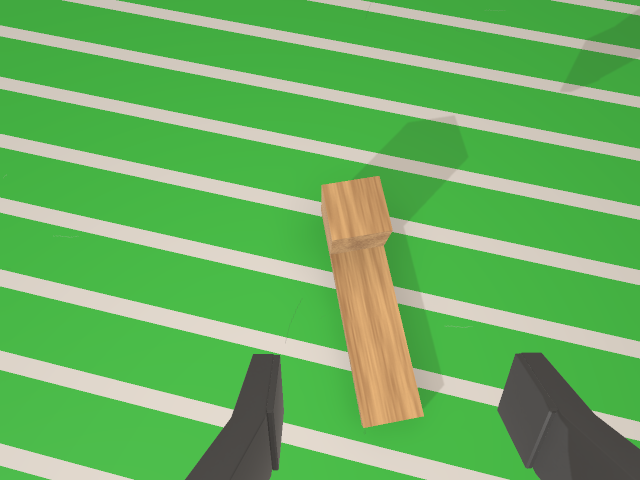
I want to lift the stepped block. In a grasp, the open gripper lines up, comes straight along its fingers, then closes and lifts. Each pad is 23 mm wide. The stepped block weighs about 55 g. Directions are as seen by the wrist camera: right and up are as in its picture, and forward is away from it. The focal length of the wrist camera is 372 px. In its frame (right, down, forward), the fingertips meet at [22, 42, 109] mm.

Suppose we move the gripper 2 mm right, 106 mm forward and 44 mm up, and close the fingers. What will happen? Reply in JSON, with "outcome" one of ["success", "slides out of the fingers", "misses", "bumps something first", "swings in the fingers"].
{"outcome": "slides out of the fingers"}

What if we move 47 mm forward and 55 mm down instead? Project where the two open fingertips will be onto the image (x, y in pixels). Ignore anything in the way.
[293, 472] and [449, 471]

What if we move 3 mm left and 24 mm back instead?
[258, 425] and [545, 423]

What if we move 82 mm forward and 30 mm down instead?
[298, 380] and [425, 379]

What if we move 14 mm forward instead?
[286, 366] and [483, 365]

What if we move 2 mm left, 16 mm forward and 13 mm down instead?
[280, 403] and [474, 402]

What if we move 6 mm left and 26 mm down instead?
[262, 474] and [485, 473]

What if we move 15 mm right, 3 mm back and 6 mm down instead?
[333, 409] and [562, 407]
